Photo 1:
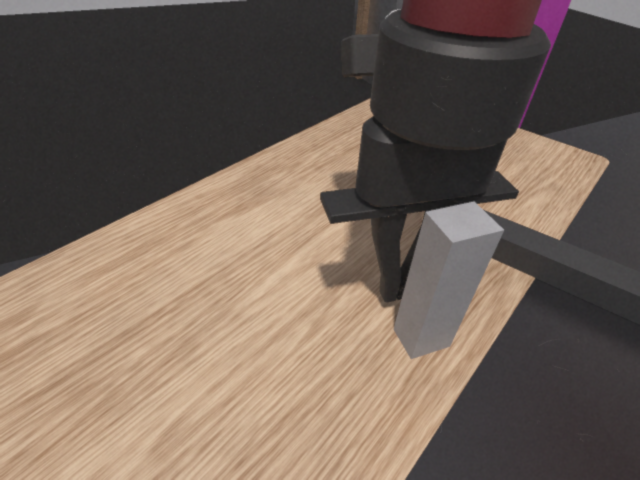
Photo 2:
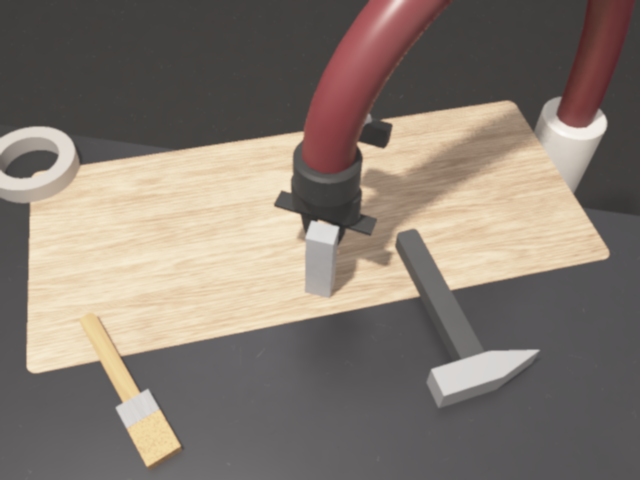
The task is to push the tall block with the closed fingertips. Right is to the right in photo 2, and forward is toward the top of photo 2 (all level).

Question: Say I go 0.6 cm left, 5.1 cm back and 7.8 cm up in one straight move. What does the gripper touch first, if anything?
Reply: The tall block
